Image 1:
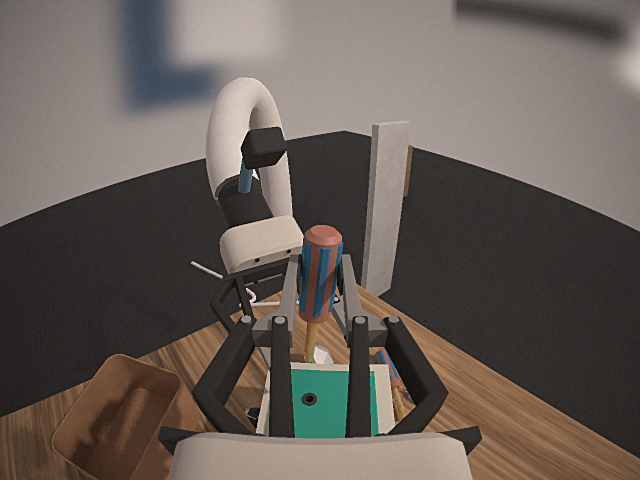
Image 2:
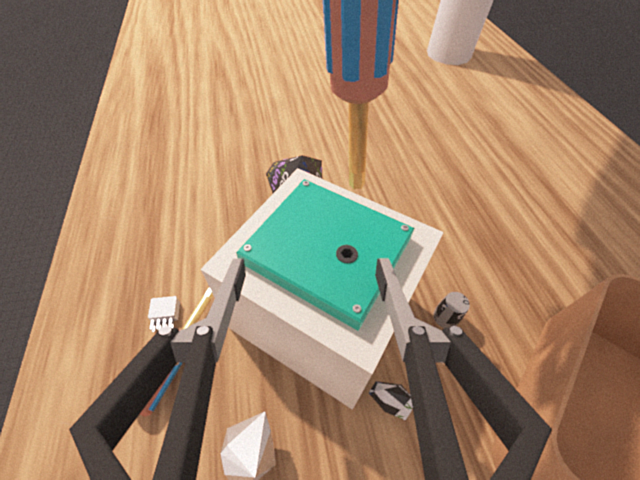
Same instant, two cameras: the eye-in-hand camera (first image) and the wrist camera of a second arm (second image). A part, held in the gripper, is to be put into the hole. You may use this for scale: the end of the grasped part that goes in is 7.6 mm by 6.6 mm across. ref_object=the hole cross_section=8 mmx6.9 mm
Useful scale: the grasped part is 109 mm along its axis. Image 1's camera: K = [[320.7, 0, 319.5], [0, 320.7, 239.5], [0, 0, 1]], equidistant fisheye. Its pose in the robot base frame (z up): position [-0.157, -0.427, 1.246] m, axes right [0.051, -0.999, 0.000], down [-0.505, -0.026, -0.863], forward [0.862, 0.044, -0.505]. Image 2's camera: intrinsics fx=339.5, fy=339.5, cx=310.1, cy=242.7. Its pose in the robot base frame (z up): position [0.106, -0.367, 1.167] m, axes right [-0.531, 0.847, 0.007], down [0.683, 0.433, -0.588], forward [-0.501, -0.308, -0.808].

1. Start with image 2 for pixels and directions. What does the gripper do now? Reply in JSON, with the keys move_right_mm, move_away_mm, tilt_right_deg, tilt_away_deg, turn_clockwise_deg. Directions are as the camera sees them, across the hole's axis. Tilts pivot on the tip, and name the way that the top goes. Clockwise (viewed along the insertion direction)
{"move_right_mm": 0.7, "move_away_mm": 0.2, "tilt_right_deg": 6, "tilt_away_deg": -1, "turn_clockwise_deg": 3}
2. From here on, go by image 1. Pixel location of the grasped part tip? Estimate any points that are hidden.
x=308, y=359
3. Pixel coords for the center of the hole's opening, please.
x=309, y=398
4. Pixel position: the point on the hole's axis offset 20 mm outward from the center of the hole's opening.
x=308, y=386
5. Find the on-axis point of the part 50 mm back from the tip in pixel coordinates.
x=314, y=310
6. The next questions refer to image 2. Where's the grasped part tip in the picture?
x=356, y=184
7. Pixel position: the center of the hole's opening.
x=347, y=253
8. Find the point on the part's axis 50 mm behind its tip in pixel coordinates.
x=359, y=80
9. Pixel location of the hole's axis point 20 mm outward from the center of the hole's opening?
x=350, y=233
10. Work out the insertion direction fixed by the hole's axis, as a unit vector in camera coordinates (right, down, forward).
[-0.01, 0.59, 0.81]
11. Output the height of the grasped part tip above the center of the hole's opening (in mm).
57 mm
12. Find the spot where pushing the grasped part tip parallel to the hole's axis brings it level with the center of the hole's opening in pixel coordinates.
x=345, y=253
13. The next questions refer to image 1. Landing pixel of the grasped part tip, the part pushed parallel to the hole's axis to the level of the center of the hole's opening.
x=310, y=398
